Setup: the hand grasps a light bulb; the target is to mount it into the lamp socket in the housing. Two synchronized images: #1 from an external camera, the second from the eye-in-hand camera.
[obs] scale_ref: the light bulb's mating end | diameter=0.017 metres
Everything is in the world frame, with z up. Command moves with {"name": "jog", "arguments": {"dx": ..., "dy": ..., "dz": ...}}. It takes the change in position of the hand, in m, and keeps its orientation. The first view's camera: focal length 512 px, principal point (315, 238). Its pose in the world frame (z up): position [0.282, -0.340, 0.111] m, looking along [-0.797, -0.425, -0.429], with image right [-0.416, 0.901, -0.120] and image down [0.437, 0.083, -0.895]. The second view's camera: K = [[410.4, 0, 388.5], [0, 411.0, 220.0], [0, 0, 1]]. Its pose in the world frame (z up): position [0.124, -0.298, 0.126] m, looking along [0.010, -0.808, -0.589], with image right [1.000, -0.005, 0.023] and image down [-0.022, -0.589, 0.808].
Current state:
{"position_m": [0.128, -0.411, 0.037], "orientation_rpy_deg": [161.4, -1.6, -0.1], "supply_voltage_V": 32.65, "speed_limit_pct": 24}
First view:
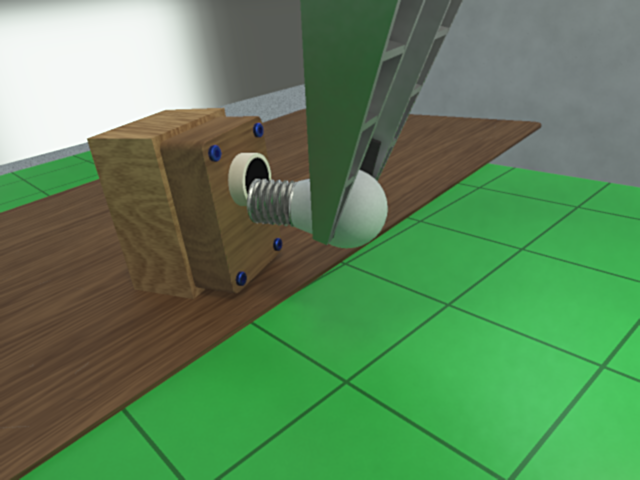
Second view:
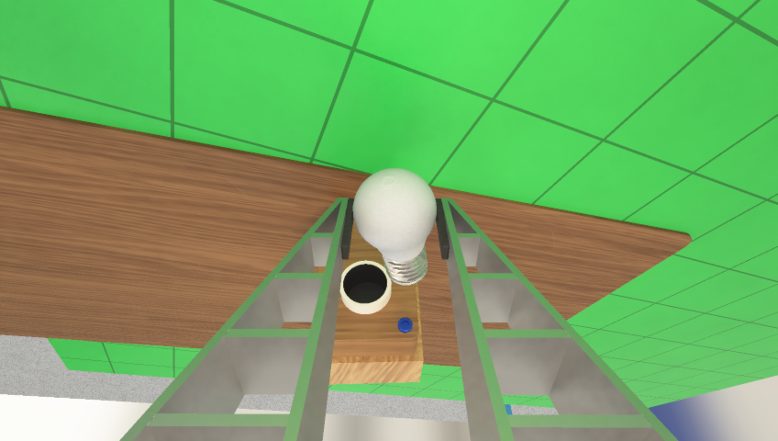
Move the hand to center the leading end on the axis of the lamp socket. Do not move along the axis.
{"name": "jog", "arguments": {"dx": -0.017, "dy": 0.000, "dz": 0.001}}
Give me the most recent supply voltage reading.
32.65 V
